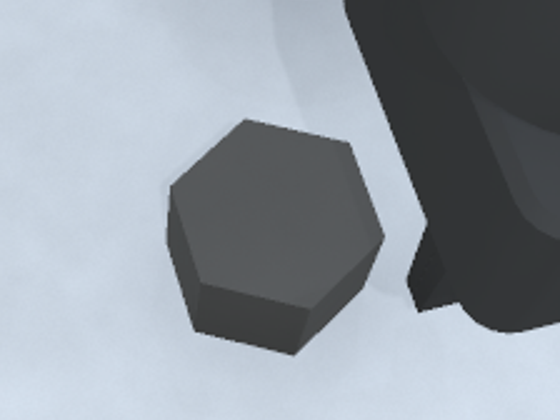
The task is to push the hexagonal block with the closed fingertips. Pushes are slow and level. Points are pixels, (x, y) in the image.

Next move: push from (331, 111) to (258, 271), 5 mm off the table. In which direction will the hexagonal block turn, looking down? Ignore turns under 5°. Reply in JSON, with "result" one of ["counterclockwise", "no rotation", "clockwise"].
{"result": "no rotation"}
